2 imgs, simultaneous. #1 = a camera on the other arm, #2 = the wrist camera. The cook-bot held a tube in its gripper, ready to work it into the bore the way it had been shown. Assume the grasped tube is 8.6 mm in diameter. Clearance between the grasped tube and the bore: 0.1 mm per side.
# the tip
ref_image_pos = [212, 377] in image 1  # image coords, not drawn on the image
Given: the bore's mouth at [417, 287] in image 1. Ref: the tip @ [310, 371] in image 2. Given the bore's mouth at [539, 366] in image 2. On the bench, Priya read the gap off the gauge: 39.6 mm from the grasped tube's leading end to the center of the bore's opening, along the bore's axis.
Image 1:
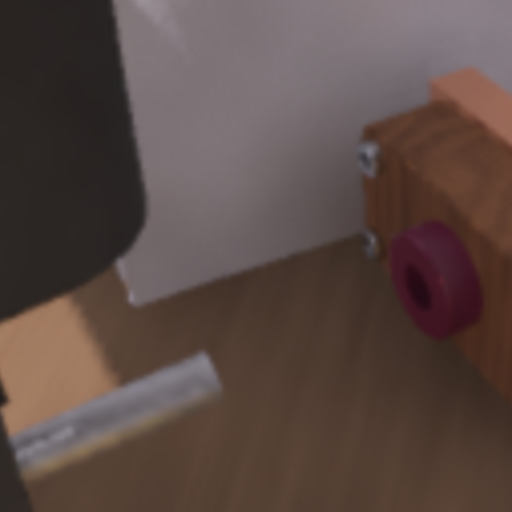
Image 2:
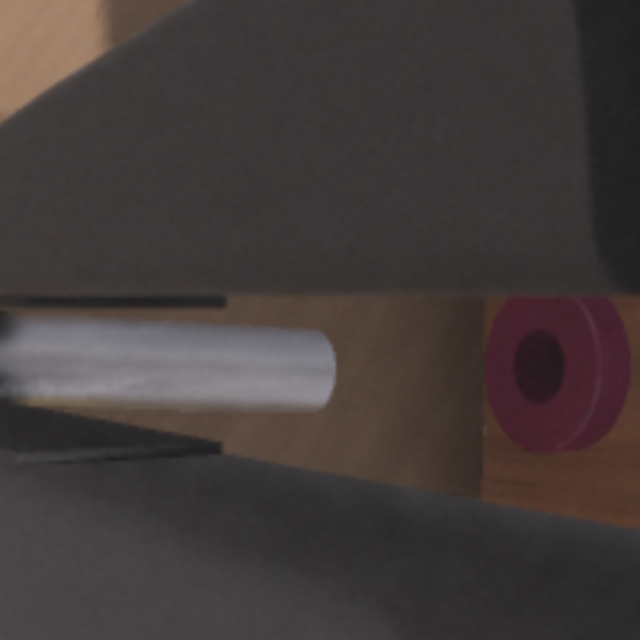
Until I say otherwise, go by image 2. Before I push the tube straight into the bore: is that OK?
No. Swing the tube's tail end 2 degrees toward the bottom of the picture, pivoting on its tip. Then guide it straight in.
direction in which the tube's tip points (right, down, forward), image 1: [0.87, -0.39, 0.31]
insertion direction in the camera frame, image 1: [0.85, -0.41, 0.34]
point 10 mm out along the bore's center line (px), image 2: [489, 368]
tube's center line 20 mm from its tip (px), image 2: [156, 364]
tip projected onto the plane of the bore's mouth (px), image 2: [539, 367]
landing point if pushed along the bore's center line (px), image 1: [417, 287]
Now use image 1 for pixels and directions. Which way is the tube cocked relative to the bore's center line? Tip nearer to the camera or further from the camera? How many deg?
nearer, 2 degrees
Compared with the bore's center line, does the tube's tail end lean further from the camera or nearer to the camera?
further
